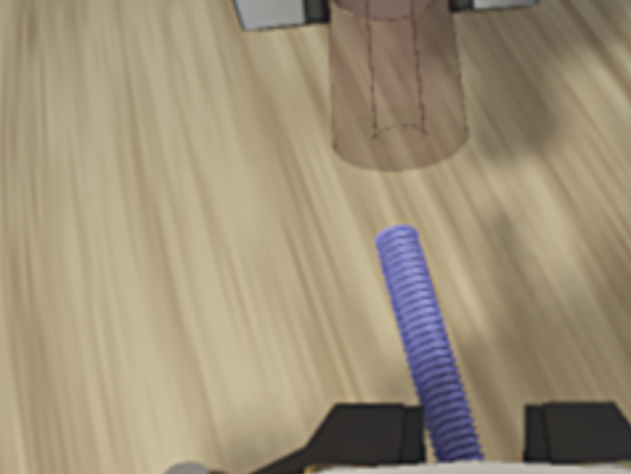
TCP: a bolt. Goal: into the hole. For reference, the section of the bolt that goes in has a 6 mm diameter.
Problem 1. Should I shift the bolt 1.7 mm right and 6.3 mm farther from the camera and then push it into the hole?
No. That move goes the wrong way. Swing the bolt's rear end 9 deg left and 7 deg farther from the camera, pivoting on its leading end. Shift the bolt 1.7 mm right and 6.3 mm closer to the camera. Then guide it straight in.
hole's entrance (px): [400, 140]
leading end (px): [395, 236]
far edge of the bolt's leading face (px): [397, 246]
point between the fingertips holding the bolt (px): [474, 467]
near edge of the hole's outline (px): [399, 128]
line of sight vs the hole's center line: 61 deg
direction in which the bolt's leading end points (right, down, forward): [-0.28, -0.86, 0.43]
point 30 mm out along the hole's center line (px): [421, 368]
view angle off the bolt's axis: 61 deg
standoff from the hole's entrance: 10.5 mm
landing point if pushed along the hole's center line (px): [389, 164]
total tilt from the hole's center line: 12 deg
